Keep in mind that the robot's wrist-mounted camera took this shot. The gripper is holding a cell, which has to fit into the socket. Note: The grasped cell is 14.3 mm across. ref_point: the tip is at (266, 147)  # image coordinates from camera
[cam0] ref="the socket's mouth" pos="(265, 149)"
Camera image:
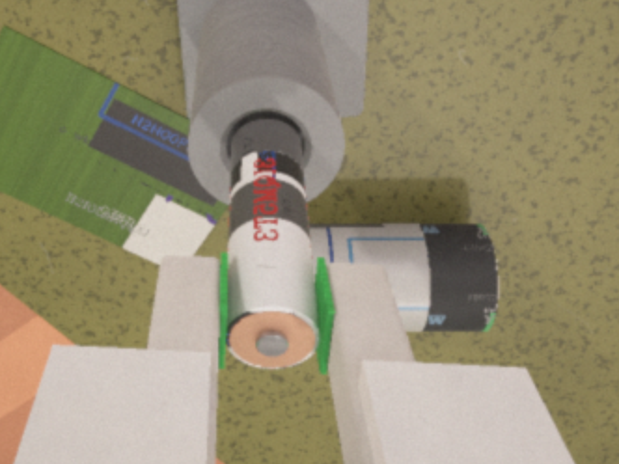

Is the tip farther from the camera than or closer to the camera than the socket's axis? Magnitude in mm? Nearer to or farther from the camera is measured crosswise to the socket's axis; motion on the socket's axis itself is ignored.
closer, 0.9 mm

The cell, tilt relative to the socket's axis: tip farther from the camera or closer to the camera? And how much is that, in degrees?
closer, 6 degrees
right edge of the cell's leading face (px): (301, 145)
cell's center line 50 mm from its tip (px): (272, 340)
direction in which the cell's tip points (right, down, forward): [0.06, -0.61, 0.79]

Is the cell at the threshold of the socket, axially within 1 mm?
yes
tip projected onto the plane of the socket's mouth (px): (265, 145)
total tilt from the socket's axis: 6 degrees
